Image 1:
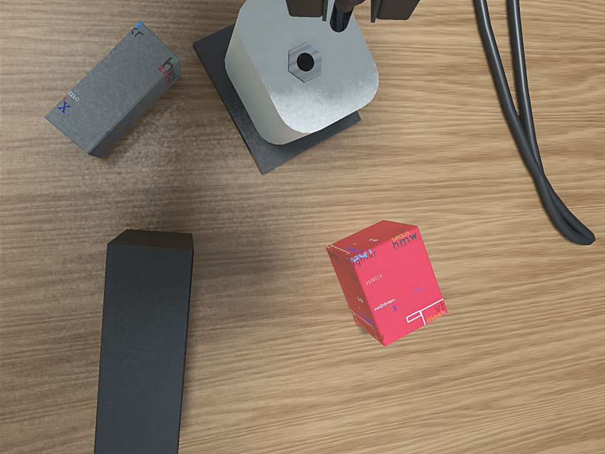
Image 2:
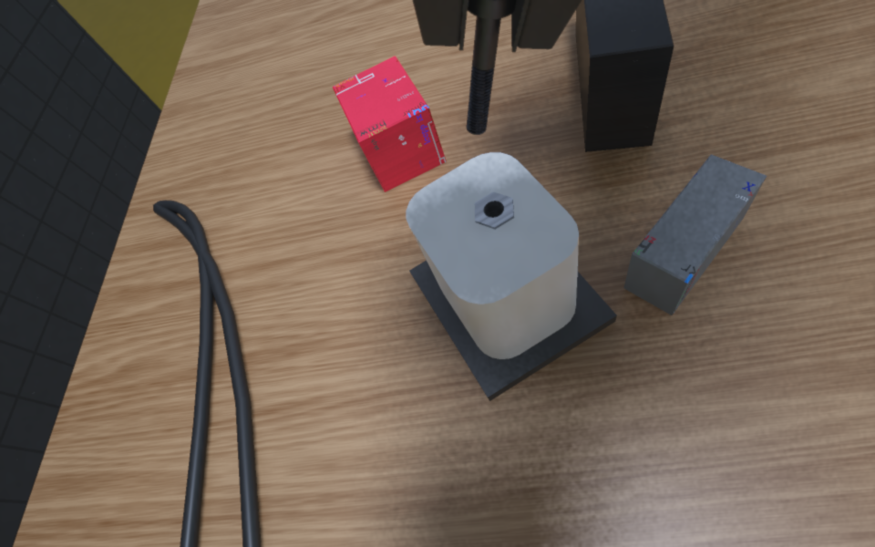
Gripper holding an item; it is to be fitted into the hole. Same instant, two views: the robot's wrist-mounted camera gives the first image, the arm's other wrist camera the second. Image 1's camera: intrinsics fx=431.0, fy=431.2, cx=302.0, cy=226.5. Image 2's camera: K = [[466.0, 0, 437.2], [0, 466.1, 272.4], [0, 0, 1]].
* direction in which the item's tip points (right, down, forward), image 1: [0.00, -0.17, 0.99]
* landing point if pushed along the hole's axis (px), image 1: [304, 58]
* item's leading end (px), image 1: [338, 23]
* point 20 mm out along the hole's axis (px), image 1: [323, 44]
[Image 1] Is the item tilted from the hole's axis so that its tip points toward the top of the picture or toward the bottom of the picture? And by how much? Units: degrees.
4° up
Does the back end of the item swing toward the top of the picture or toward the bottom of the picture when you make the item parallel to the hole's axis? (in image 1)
up
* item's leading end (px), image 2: [476, 128]
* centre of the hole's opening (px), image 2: [493, 209]
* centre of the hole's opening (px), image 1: [305, 62]
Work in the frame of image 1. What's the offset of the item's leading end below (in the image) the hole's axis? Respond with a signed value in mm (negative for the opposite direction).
-1.2
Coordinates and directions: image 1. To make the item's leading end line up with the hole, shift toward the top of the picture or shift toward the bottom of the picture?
down
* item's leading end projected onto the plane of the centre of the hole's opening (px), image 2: [494, 212]
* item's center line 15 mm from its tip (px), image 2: [482, 72]
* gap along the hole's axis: 34.2 mm
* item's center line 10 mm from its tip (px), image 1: [342, 11]
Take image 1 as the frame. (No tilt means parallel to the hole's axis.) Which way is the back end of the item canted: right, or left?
It's canted left.
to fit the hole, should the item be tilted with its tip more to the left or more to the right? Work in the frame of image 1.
left
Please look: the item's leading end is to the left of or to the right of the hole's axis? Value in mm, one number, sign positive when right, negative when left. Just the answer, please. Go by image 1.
-0.2
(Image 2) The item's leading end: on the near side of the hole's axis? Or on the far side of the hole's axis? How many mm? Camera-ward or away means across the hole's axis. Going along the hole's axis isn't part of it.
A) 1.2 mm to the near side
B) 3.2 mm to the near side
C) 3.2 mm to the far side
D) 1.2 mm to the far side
A
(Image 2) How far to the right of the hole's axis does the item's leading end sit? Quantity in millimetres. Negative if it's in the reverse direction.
0.1
